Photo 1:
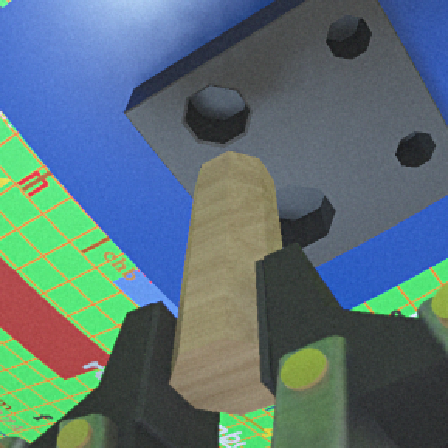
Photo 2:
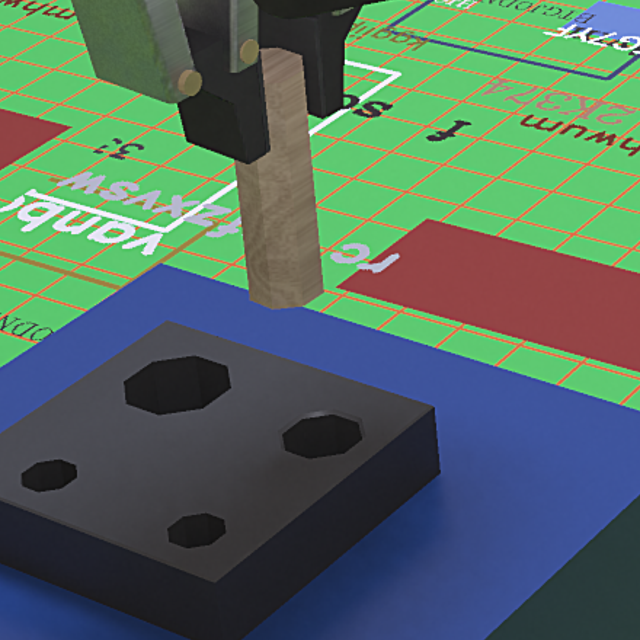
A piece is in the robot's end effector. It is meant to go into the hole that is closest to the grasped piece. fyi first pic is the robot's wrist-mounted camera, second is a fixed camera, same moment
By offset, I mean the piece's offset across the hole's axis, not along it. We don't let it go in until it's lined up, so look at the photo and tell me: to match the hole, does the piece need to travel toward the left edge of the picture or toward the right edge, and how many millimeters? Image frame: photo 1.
Toward the left edge, 4.3 mm

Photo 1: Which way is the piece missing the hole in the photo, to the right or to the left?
It's missing it to the right.

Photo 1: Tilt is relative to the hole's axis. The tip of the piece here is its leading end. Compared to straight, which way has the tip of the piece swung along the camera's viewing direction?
Away from the camera

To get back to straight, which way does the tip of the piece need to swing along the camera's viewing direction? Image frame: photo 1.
Toward the camera

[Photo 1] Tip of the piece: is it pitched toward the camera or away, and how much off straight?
Away, 2.6°

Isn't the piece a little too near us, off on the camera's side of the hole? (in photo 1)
Yes

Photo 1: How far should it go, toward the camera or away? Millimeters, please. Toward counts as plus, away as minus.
-2.8 mm
